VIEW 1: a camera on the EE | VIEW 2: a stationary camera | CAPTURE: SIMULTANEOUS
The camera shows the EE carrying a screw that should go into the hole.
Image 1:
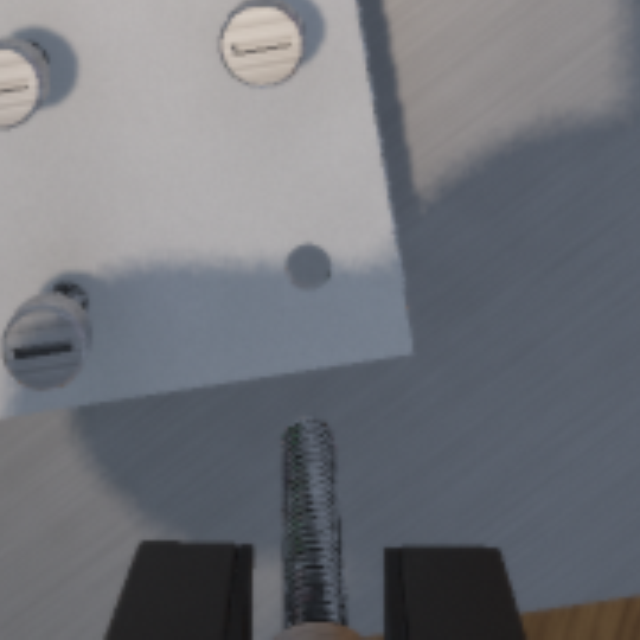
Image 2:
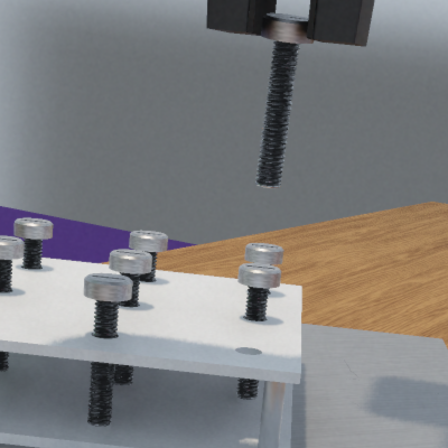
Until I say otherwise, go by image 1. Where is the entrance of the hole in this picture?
(308, 267)

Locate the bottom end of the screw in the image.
(308, 440)

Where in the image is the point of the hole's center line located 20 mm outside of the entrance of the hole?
(304, 328)

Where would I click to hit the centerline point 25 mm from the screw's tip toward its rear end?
(315, 617)

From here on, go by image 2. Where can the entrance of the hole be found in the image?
(248, 351)

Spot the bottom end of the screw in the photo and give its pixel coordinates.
(267, 185)

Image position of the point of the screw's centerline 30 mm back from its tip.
(286, 48)

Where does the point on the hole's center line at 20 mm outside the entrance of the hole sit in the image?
(257, 269)

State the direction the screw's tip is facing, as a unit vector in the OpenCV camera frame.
[-0.12, 0.90, 0.42]

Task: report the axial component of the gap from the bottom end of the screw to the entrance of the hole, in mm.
40 mm

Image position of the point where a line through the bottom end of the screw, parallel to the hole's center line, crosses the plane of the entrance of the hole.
(249, 355)

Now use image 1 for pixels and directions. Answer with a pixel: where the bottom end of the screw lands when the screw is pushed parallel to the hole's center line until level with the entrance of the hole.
(316, 293)

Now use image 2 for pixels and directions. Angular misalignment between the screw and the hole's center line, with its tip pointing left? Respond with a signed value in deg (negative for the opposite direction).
1

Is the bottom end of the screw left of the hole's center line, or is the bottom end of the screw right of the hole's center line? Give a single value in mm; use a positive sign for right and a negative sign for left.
0

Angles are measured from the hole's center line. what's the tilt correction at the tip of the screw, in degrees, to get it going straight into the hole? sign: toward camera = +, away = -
+8°

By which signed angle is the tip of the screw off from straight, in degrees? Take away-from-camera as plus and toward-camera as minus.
+8°

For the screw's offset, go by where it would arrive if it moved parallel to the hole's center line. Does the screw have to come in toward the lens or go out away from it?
out

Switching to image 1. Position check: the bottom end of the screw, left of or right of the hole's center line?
Right

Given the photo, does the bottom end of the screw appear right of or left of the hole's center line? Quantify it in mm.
Right, 1 mm
